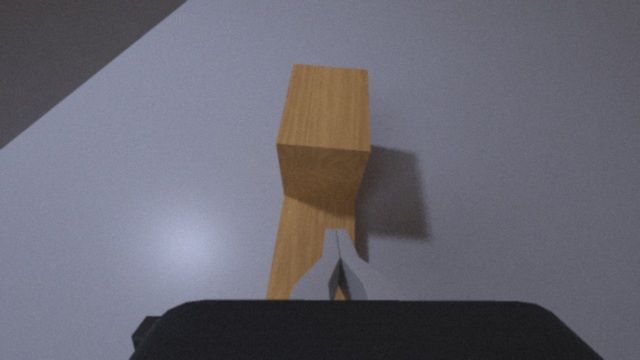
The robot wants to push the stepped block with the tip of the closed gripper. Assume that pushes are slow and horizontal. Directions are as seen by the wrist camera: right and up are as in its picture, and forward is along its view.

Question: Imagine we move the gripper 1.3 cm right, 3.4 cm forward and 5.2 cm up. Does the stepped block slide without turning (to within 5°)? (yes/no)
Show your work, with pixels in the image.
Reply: The push goes from (335, 242) to (355, 131).
In the image, it goes mostly up.
The center of mass is at (321, 170). Projected to the push's height, it's at (324, 132).
The push's line passes right of the center of mass.
Pushing up, right of the center of mass, turns it counterclockwise.
Answer: no

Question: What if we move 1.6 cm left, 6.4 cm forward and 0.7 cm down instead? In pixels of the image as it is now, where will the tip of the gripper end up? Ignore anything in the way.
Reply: (304, 229)

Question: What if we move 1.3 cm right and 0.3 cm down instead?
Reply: (366, 250)

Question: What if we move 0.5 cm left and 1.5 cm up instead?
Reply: (323, 205)

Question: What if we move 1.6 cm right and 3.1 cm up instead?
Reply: (374, 167)
